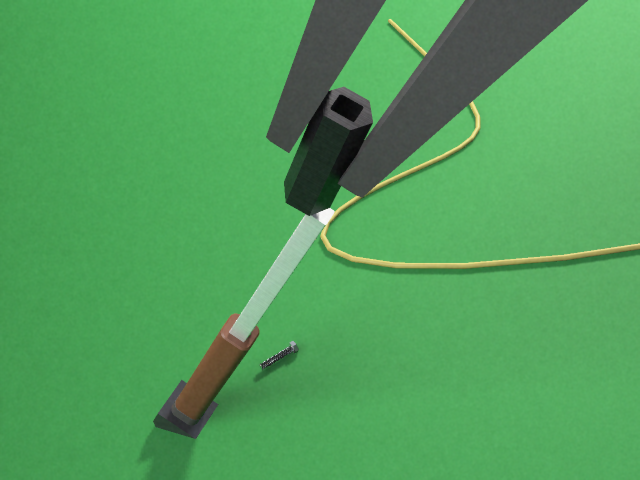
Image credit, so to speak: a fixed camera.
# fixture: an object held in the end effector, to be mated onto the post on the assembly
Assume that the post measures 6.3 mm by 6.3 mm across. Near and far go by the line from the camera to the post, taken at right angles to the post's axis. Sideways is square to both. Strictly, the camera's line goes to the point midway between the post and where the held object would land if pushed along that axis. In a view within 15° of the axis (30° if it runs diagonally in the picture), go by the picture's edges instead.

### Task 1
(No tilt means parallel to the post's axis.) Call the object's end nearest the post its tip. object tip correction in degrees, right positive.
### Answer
-5.0

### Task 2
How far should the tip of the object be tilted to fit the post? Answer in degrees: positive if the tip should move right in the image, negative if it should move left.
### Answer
-5.0°

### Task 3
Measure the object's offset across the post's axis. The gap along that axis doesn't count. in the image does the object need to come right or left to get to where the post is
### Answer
right

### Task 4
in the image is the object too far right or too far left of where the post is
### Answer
too far left
